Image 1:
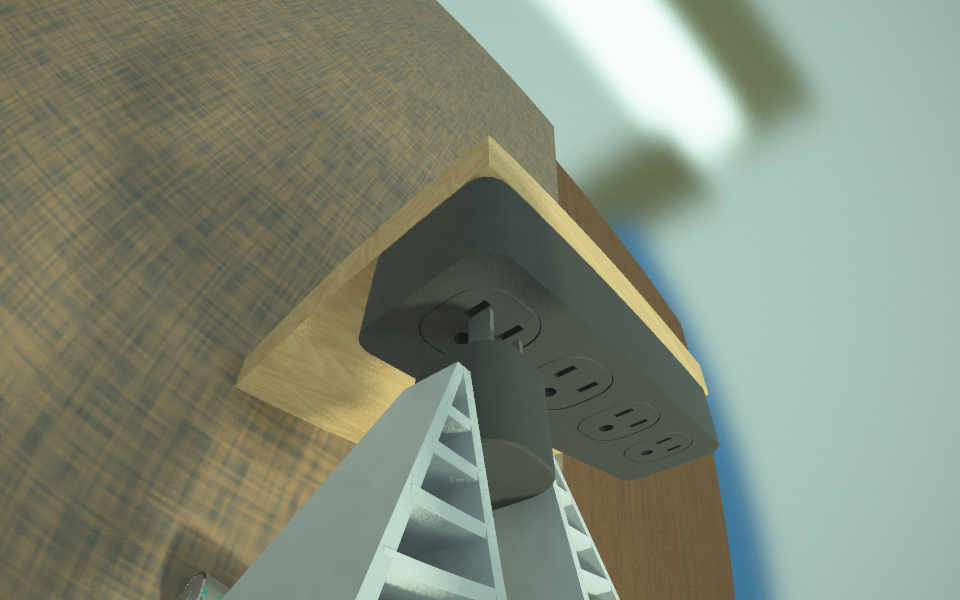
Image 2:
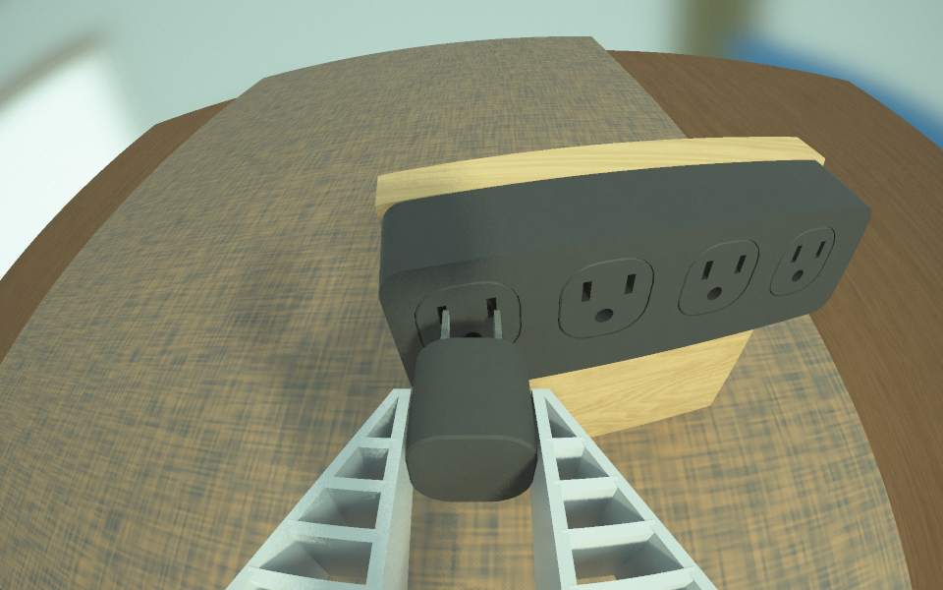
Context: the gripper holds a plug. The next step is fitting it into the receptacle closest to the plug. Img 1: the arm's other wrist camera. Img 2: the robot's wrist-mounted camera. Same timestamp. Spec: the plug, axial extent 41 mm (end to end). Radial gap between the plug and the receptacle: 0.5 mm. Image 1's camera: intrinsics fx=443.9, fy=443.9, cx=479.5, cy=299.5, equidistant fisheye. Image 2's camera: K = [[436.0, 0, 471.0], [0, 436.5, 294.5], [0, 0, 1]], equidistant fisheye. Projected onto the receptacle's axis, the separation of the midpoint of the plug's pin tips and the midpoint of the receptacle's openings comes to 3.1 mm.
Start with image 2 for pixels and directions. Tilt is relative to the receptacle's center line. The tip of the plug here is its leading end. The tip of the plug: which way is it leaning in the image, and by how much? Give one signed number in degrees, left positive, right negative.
-7°
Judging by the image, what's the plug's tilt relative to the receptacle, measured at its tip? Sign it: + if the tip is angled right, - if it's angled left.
7°
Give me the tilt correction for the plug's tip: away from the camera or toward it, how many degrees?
Toward the camera, 7°
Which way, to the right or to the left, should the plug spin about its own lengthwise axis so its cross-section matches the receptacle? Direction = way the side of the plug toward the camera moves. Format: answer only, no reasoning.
Left
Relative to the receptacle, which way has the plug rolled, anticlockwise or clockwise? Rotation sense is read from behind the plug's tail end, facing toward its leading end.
Clockwise
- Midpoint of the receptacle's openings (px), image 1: (479, 329)
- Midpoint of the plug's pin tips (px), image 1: (479, 339)
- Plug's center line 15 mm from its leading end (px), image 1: (479, 383)
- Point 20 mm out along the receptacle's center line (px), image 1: (478, 396)
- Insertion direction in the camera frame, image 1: [0.01, -0.74, 0.68]
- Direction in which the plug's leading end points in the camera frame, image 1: [0.00, -0.61, 0.79]
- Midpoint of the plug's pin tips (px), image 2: (471, 333)
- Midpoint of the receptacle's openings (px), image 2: (469, 325)
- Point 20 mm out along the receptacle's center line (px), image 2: (480, 387)
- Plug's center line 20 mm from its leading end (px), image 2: (471, 393)
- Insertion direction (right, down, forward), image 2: [-0.13, -0.69, 0.71]
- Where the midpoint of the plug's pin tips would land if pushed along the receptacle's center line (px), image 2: (470, 325)
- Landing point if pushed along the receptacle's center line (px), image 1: (479, 329)
